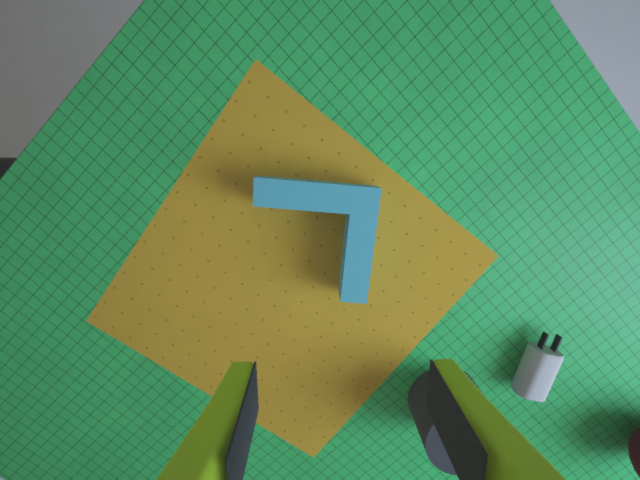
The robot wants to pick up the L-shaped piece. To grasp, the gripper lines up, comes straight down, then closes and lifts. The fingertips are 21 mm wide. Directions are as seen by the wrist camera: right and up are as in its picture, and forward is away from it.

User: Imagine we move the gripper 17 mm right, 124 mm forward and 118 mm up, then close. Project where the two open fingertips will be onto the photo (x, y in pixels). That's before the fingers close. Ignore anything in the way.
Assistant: [311, 156] and [396, 156]

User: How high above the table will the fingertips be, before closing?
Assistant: 14 mm

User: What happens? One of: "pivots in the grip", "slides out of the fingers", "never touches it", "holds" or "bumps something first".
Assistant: never touches it
